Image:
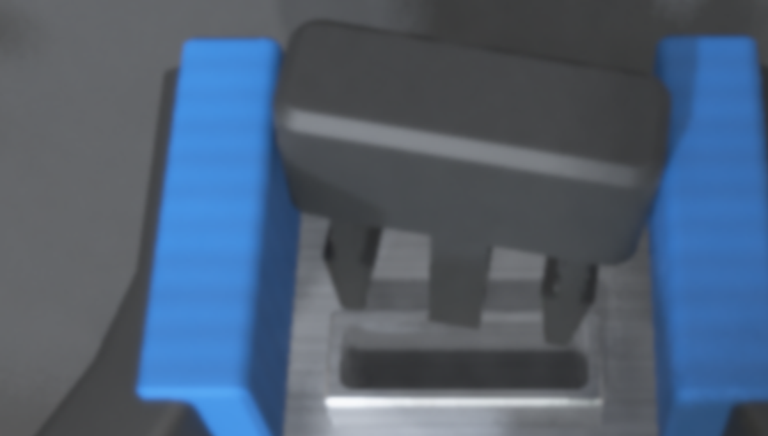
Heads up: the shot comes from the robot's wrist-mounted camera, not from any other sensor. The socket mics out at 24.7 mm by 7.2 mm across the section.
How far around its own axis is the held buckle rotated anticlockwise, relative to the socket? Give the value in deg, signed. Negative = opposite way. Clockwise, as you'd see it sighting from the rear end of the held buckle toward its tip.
-9
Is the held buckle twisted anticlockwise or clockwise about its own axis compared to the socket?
clockwise
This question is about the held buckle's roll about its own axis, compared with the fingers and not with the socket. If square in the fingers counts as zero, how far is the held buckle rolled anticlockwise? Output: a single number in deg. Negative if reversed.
-9
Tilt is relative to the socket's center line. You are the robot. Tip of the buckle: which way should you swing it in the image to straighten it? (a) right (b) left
a
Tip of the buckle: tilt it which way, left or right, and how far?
4° to the right
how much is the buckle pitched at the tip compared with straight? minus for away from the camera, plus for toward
-4°
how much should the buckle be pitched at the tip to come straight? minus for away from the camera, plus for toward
+4°
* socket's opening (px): (464,355)
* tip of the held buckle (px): (459,296)
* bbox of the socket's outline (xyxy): [337, 321, 589, 390]
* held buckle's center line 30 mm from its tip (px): (469,150)
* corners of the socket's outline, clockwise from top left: (342,321), (588,321), (589,390), (337,389)
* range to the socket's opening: 15.2 cm
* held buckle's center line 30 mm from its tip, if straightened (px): (442,127)
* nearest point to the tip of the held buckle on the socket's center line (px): (458,298)
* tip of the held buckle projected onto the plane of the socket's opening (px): (465,353)
